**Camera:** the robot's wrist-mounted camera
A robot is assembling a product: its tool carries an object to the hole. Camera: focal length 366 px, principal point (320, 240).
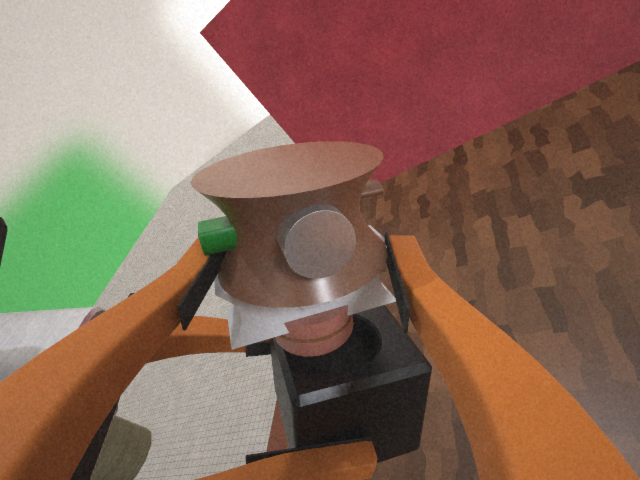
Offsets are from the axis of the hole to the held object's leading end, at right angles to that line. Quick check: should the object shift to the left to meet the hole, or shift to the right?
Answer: It should shift to the right.
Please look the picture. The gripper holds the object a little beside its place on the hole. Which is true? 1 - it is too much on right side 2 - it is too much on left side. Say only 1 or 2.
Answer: 2
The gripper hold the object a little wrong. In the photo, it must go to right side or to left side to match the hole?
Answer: Right side
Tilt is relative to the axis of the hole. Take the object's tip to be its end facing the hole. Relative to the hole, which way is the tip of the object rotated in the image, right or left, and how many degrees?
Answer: Right, 6 degrees
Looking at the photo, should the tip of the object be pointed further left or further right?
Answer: It should be pointed further left.
